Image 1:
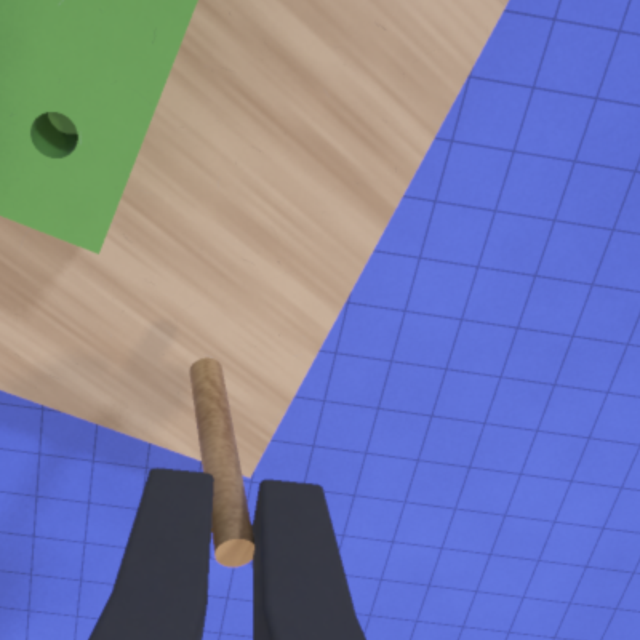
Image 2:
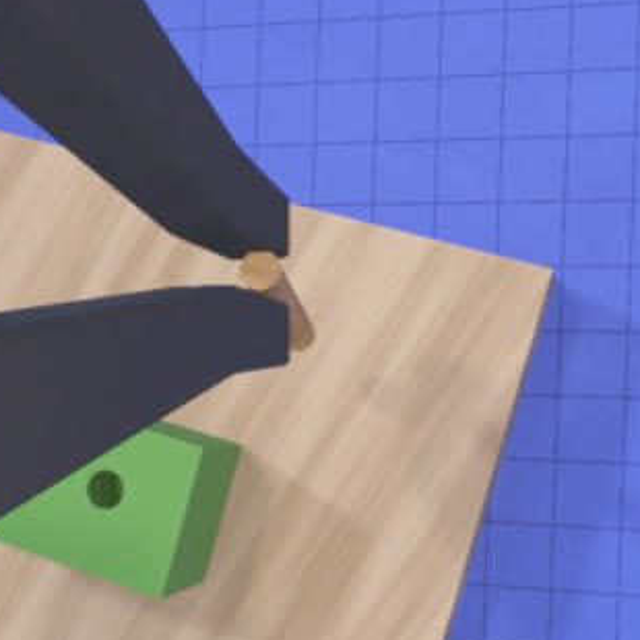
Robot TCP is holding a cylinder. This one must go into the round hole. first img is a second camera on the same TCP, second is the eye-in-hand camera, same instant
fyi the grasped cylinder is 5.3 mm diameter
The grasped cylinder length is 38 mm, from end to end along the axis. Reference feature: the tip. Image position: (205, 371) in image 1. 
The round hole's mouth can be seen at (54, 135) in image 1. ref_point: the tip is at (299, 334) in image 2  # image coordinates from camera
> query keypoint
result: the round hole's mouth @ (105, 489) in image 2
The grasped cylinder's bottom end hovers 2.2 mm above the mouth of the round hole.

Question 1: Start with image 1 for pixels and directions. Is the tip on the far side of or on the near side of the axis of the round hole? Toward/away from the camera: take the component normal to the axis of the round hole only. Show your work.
Image 1: tip at (205, 371), round hole at (54, 135)
Image 2: tip at (299, 334), round hole at (105, 489)
Let g be the gap along the axis, d the offset away from image 1's camera, and s the offset to the right in image 1
s ≈ 30.9 mm
In image 1 it looks 17.0 mm out along the axis: 0.33 g + 0.89 d - 0.32 s = 17.0
In image 2 it looks -33.5 mm out along the axis: 0.4 g - 0.87 d - 0.28 s = -33.5
Solving: g = 2.0 mm, d = 29.5 mm
Answer: far side
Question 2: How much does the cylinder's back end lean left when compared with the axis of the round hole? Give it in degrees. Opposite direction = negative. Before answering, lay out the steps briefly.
Tip at (205, 371)
30 mm back along its center line: (228, 508)
If it were straight, that would be at (196, 487)
The difference has a component of 37.8 px right
At about 7.52 px/mm, that's 37.8 / 7.52 = 5.0 mm
Its back end leans asin(5.0 / 30) = 10° that way, so its tip points left
Answer: -10
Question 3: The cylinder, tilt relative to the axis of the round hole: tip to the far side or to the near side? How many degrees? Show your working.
Tip at (205, 371)
30 mm back along its center line: (228, 508)
If it were straight, that would be at (196, 487)
The difference has a component of 15.8 px to the far side
At about 6.17 px/mm, that's 15.8 / 6.17 = 2.6 mm
Its back end leans asin(2.6 / 30) = 5° that way, so its tip points to the near side
Answer: near side, 5°
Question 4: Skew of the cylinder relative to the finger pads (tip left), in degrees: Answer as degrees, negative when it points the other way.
9
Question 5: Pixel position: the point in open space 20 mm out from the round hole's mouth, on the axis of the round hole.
(24, 180)
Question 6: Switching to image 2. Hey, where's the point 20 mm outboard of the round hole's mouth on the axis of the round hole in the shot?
(52, 497)
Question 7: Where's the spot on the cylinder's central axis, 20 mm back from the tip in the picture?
(280, 303)
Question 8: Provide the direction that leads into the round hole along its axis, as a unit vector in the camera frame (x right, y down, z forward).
[0.28, 0.00, 0.96]
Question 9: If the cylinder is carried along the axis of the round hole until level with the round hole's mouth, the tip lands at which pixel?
(302, 335)
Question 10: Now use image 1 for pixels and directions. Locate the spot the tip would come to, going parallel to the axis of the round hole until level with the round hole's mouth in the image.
(206, 364)
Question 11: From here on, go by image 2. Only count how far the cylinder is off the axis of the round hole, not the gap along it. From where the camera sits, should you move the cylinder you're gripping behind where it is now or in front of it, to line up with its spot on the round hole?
Behind
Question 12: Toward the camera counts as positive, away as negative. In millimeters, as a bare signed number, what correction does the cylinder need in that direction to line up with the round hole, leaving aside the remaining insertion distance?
-34.0
